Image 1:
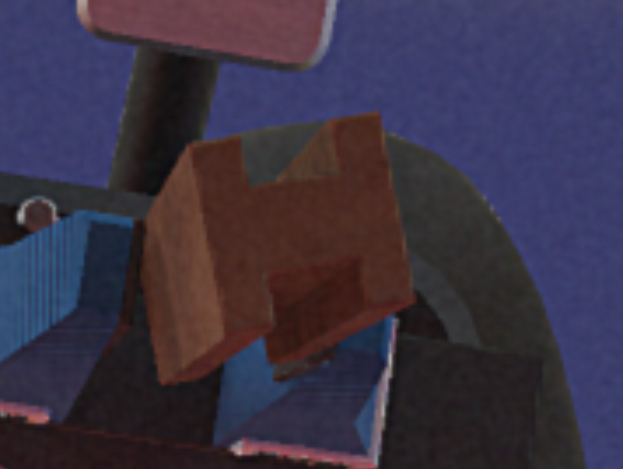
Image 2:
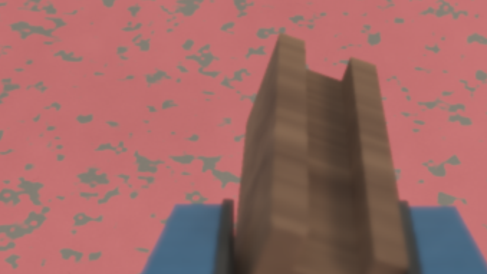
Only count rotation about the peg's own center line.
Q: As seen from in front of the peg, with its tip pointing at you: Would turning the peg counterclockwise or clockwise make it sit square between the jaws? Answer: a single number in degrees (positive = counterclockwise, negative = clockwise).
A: -19
